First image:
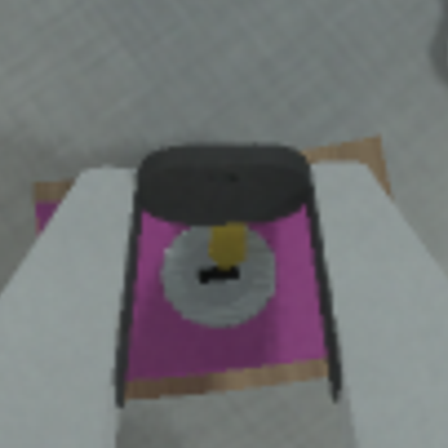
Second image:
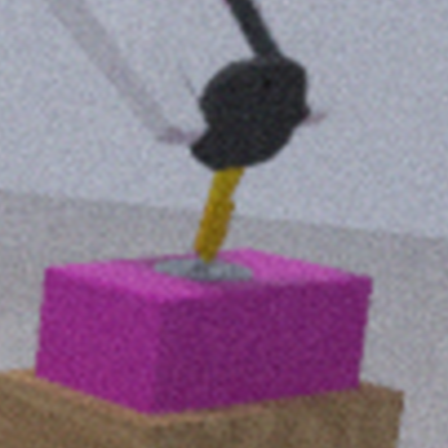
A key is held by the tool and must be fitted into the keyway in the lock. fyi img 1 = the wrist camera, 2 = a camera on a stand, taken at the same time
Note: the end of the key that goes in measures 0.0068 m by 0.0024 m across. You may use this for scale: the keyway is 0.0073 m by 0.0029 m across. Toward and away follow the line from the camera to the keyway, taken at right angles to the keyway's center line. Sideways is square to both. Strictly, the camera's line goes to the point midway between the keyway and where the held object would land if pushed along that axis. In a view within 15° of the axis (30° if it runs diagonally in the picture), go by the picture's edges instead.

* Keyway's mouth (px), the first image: (218, 273)
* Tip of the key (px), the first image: (225, 261)
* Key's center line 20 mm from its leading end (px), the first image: (224, 223)
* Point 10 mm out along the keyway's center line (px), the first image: (212, 274)
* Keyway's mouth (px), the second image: (203, 268)
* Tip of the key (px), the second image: (206, 259)
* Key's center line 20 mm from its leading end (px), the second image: (229, 179)
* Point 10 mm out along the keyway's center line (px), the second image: (208, 223)
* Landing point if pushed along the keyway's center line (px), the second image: (204, 270)
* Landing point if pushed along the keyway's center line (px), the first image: (226, 261)

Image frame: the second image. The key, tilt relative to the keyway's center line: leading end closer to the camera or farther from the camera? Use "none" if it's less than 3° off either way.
Farther

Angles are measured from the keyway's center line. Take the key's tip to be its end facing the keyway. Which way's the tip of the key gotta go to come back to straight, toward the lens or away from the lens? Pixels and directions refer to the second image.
Toward

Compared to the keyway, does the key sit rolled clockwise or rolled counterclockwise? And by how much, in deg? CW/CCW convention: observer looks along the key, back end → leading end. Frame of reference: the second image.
Unclear from this view: somewhere between 20° clockwise and 9° counterclockwise. A closer look or another angle would help.

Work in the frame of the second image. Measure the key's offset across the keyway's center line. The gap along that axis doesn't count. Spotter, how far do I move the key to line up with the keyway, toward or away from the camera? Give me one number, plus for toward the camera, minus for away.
-2.8 mm

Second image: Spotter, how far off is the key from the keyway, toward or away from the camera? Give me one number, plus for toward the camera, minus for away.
+2.8 mm

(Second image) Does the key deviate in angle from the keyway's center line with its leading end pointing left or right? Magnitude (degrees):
8° left

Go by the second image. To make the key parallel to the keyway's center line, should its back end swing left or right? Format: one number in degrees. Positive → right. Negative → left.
-8

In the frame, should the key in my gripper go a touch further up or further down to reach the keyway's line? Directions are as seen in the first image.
down

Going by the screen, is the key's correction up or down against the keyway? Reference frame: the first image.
The correction is down on the screen.
